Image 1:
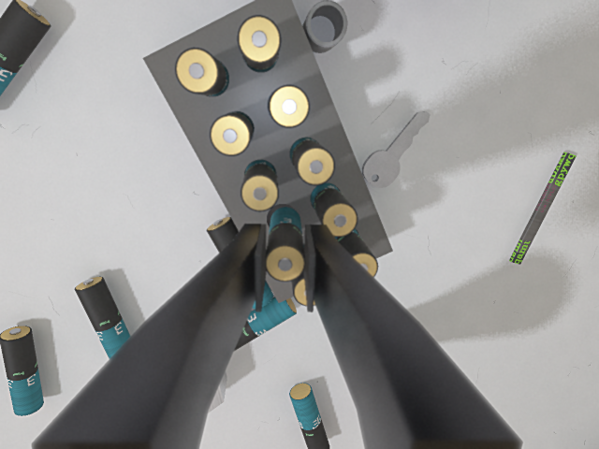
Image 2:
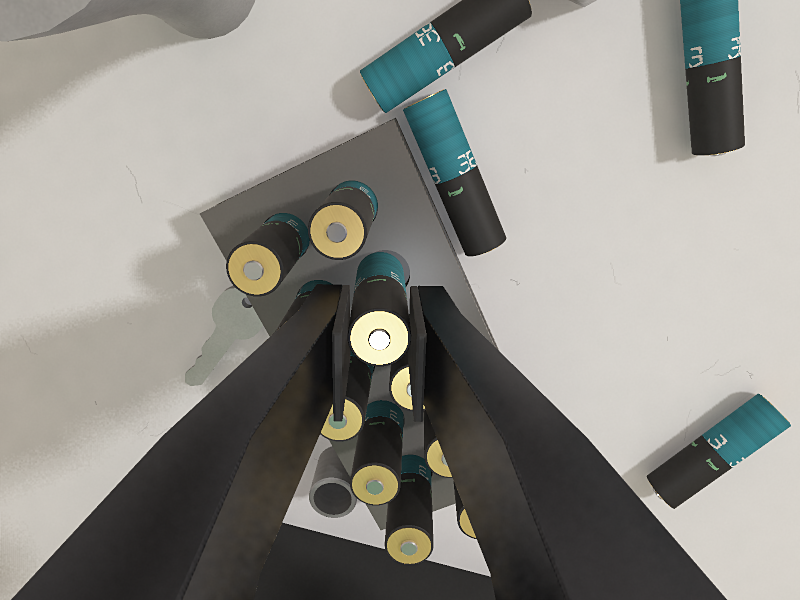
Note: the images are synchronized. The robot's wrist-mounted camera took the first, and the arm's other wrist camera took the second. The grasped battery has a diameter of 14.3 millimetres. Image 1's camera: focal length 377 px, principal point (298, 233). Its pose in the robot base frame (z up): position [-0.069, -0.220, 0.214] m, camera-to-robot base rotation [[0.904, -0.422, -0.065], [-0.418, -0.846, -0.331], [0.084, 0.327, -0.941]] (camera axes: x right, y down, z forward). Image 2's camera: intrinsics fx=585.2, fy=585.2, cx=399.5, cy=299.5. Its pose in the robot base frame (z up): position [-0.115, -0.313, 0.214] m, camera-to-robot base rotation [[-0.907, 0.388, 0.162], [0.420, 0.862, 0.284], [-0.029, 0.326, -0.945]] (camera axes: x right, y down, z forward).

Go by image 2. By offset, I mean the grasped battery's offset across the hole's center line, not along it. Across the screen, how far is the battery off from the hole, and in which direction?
1.6 mm to the left
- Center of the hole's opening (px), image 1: (282, 219)
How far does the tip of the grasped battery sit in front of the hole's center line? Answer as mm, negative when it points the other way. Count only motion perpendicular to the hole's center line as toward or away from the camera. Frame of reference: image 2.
+0.2
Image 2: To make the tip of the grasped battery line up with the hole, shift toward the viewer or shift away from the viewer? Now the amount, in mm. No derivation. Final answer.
Away, 0.2 mm
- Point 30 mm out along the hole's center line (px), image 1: (285, 240)
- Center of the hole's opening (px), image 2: (385, 273)
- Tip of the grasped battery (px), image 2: (380, 274)
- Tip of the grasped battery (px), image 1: (285, 221)
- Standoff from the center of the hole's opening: 2.1 mm
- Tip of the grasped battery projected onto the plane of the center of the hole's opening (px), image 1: (285, 219)
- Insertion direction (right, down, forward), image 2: [0.03, -0.33, 0.95]
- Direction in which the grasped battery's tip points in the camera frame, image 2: [-0.03, -0.33, 0.94]
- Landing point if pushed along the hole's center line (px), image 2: (380, 272)
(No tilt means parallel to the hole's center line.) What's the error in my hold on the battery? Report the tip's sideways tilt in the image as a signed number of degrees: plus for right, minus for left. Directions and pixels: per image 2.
-3°
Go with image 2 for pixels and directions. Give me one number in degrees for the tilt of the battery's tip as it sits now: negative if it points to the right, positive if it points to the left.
+3°
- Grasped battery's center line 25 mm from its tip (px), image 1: (285, 239)
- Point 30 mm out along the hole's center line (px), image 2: (379, 306)
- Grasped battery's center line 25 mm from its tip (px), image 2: (379, 301)
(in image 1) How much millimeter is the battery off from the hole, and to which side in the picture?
1.4 mm to the right
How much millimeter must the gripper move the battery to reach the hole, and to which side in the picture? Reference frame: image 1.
1.4 mm to the left
